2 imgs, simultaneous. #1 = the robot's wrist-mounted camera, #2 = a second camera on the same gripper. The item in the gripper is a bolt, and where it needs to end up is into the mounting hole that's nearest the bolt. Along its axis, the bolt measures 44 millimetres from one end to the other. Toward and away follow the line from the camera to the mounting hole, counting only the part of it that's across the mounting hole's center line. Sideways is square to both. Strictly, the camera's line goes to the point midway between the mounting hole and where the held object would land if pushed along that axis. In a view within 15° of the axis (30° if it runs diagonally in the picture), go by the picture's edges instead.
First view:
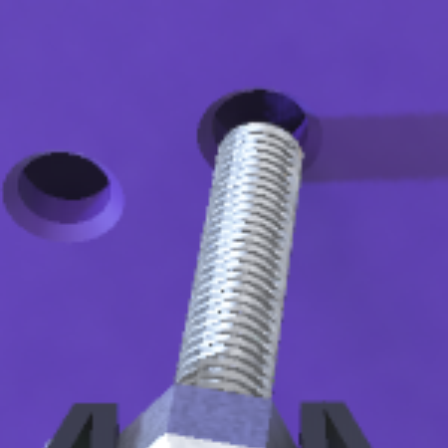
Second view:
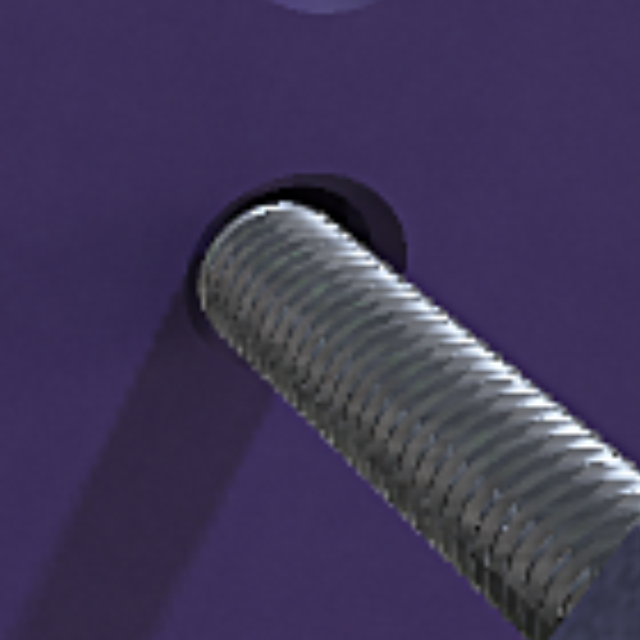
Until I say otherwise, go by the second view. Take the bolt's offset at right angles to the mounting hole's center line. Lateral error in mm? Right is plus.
-0.9 mm
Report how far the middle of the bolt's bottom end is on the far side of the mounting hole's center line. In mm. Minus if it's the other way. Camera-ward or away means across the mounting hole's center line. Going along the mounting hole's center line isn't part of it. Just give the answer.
-1.4
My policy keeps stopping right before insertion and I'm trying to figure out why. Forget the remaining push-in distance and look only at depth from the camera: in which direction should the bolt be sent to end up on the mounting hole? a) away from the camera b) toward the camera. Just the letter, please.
a
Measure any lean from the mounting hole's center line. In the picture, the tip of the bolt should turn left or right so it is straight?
right
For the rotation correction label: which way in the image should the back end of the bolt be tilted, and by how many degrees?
Left, 5°
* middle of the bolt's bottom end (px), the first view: (261, 155)
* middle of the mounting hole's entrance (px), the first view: (259, 137)
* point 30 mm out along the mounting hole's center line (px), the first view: (253, 375)
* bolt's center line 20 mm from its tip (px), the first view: (237, 297)
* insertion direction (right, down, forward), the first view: [0.03, -0.67, 0.74]
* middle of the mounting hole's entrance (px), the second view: (295, 274)
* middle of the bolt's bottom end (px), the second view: (268, 271)
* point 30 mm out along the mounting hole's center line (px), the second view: (561, 601)
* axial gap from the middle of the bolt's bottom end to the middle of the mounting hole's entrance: 0.5 mm
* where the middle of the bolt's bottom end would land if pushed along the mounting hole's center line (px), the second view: (265, 266)
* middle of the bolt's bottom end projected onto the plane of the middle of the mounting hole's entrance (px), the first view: (261, 151)
